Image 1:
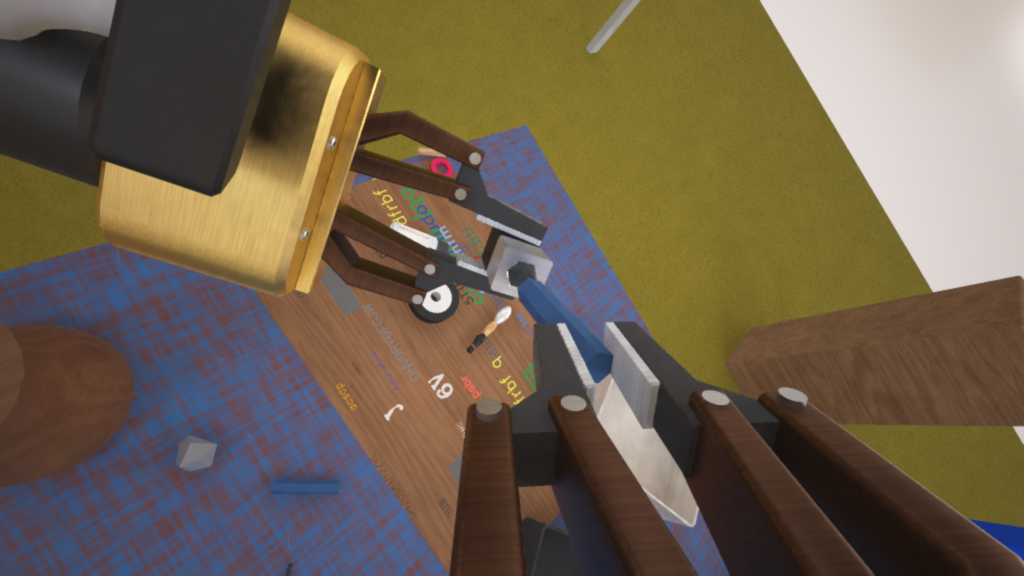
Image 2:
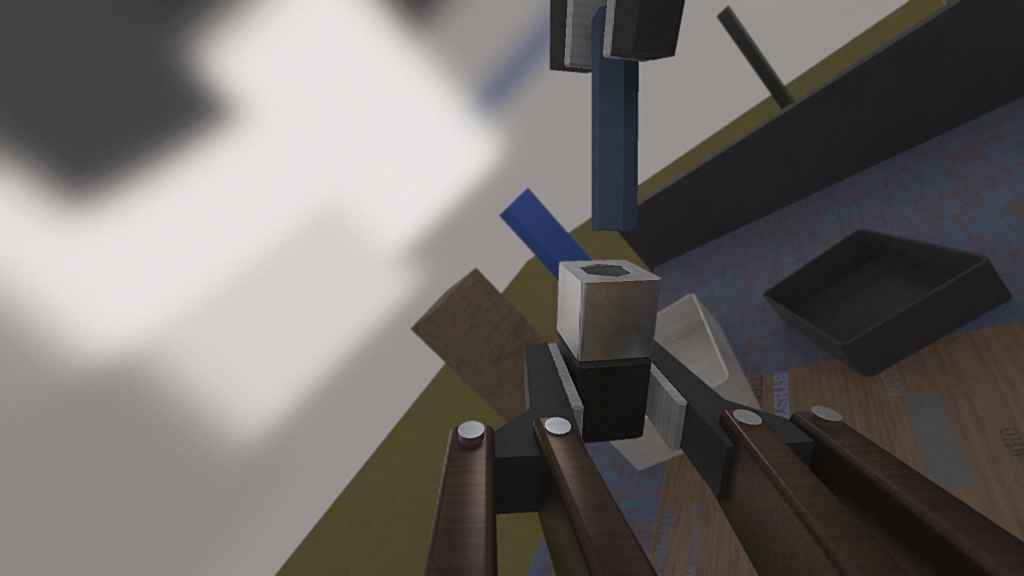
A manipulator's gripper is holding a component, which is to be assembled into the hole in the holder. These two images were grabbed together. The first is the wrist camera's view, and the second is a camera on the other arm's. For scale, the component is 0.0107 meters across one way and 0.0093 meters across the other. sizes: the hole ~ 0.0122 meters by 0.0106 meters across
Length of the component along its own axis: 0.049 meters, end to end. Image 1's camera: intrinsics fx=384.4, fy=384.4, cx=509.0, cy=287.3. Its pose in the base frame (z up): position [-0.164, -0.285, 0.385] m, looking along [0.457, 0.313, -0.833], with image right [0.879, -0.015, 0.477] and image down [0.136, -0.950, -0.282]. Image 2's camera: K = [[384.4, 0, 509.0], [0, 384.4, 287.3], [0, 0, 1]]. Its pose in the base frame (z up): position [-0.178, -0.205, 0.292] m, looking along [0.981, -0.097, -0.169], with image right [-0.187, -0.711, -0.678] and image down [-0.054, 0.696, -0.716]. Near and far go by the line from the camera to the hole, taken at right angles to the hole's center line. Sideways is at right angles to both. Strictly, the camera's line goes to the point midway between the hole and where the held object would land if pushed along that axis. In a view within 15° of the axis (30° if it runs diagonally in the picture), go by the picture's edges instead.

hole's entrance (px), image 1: [522, 275]
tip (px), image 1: [529, 290]
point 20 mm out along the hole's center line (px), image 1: [532, 295]
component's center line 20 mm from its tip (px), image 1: [552, 316]
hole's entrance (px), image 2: [606, 269]
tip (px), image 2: [613, 230]
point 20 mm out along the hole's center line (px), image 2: [612, 184]
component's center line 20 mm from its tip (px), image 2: [614, 144]
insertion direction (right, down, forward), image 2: [0.00, 0.96, 0.29]
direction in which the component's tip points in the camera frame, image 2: [0.02, 1.00, 0.10]
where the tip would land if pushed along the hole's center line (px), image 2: [611, 267]
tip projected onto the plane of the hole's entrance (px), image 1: [524, 281]
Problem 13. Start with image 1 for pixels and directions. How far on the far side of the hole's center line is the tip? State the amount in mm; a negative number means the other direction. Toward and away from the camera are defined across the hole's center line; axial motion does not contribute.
2.9
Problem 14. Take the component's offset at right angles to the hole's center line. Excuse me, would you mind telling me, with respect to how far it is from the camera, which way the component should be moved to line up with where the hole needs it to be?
Nearer the camera
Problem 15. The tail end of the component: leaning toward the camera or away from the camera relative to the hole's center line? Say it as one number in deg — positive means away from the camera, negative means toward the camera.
9
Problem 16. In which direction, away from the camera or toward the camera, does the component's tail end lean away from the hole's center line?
away
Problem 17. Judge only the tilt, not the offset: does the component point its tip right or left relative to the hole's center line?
left
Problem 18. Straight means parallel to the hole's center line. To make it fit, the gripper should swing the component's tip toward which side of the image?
Right
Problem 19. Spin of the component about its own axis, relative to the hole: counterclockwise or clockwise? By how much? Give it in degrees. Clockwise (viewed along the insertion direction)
clockwise, 1 degree
